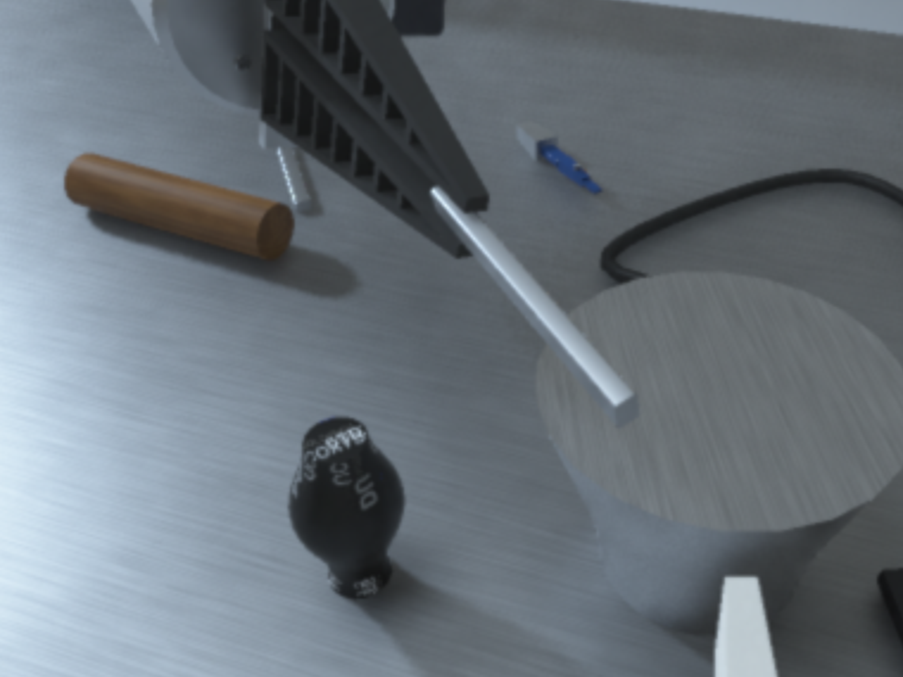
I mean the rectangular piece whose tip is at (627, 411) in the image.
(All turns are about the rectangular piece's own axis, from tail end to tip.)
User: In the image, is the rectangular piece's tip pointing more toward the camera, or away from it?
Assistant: Toward

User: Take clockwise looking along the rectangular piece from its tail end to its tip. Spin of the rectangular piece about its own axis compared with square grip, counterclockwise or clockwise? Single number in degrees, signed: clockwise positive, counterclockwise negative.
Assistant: +23
